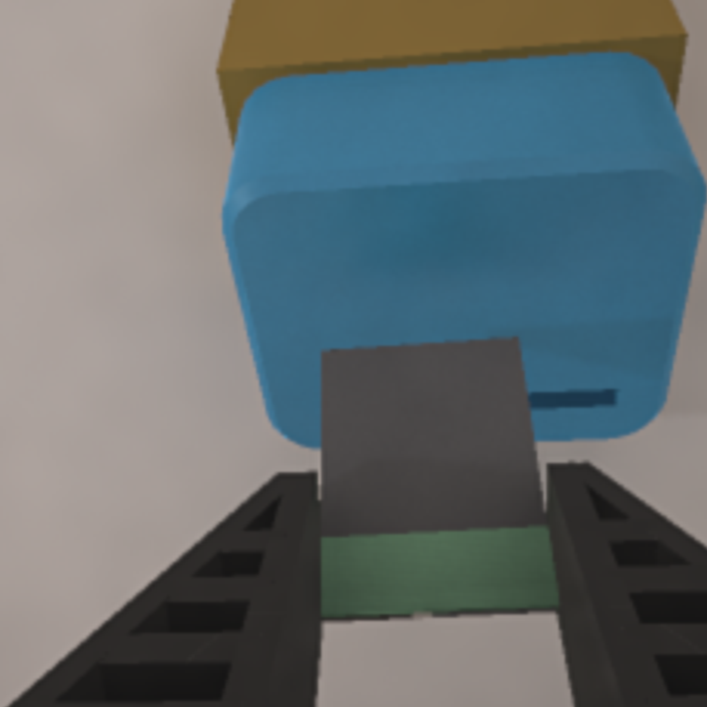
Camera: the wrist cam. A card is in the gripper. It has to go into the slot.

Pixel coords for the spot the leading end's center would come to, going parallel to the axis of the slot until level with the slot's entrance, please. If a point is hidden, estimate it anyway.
(416,299)
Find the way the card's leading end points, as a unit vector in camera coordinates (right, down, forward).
[-0.01, -0.80, 0.60]
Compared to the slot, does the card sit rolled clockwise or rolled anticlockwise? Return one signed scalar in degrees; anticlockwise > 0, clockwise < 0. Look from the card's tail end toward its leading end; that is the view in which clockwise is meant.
0
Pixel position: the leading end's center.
(419,347)
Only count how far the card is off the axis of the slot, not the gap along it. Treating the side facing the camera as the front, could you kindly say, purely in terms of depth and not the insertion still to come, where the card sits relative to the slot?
In front of it
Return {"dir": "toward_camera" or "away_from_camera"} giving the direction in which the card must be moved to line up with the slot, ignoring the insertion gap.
{"dir": "away_from_camera"}
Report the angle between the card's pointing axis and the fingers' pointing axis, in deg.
33
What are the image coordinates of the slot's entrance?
(525,401)
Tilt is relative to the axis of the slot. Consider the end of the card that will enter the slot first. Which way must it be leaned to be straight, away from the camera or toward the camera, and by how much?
Away from the camera, 11°
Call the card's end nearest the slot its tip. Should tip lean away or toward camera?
away
